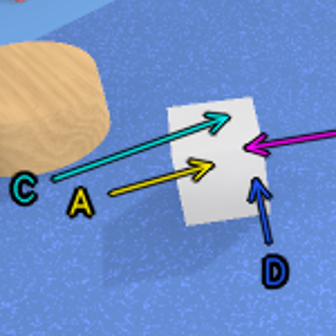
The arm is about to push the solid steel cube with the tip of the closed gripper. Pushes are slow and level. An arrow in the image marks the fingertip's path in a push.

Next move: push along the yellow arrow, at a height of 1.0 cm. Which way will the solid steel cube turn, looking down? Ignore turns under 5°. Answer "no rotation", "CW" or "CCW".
CW
